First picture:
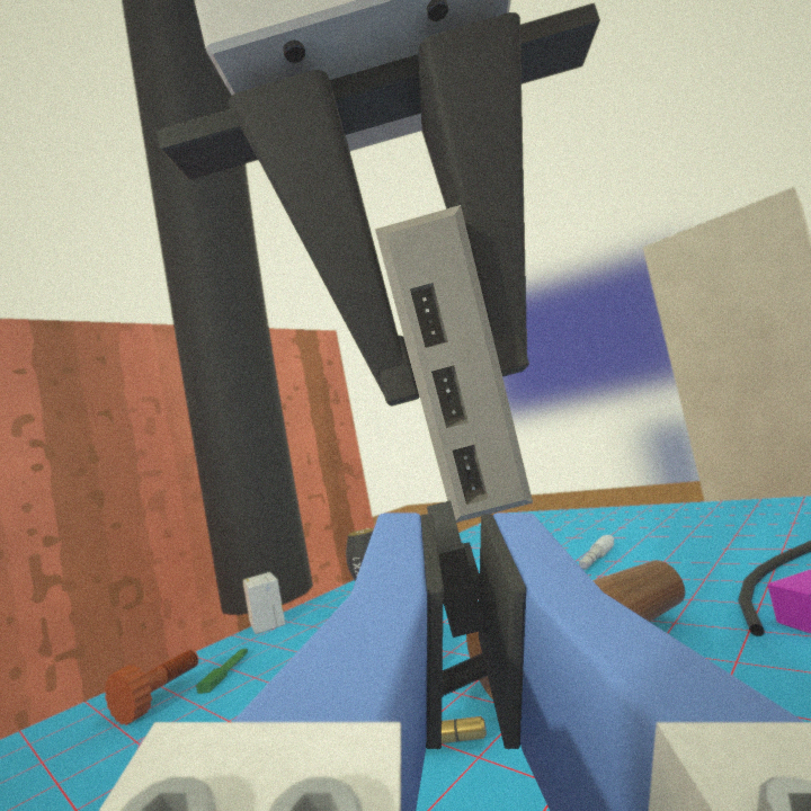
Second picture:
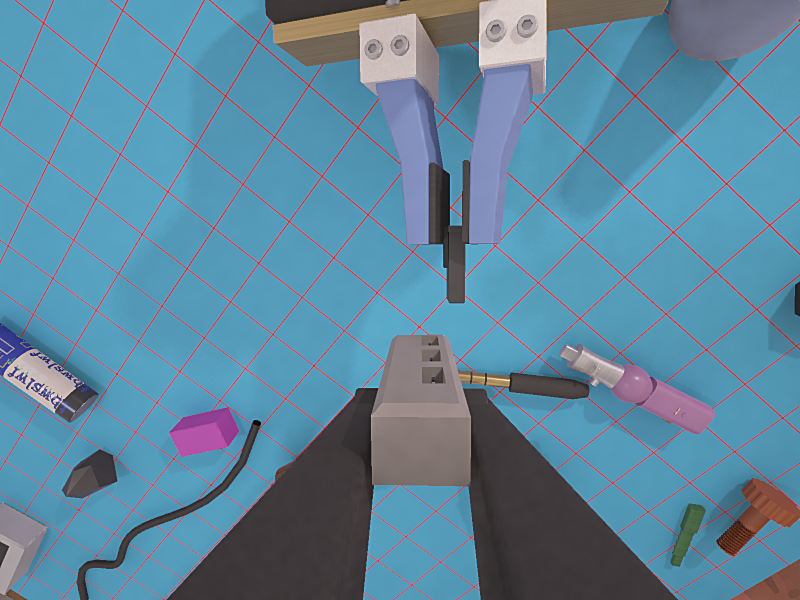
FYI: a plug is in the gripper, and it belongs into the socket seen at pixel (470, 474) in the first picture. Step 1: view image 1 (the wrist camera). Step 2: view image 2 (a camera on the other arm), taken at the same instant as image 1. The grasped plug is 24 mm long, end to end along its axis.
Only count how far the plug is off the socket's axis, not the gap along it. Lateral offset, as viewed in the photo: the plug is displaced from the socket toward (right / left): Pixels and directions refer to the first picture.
Left
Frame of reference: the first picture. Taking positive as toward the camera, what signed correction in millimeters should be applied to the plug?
+6.6 mm
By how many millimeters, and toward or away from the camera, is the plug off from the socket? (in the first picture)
6.6 mm away from the camera.
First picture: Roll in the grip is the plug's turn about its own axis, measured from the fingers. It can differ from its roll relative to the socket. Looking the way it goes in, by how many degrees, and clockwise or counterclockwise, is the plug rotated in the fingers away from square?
It's rotated 15° counterclockwise away from square.
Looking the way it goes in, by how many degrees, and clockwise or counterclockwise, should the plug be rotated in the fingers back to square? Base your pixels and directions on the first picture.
It should be rotated 15° clockwise back to square.
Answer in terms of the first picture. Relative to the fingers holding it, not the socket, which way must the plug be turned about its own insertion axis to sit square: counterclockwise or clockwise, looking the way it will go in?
Clockwise
